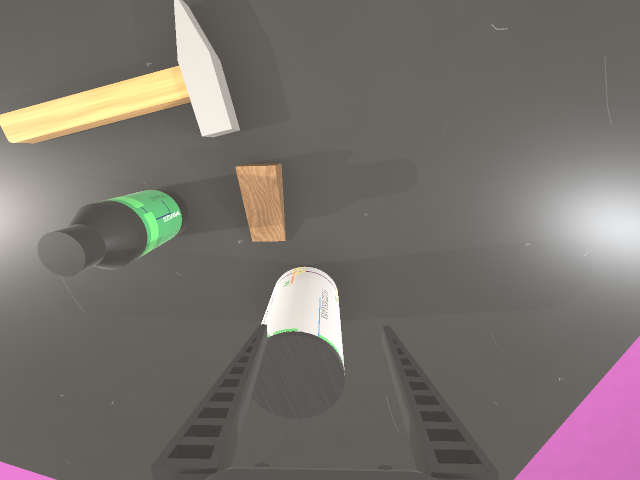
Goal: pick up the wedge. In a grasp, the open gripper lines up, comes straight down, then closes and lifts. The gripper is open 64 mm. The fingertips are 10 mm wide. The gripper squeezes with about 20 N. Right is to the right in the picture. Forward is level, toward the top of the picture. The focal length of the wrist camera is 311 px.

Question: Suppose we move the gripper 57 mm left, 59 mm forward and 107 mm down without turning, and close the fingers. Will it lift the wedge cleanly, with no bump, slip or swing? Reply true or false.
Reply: false
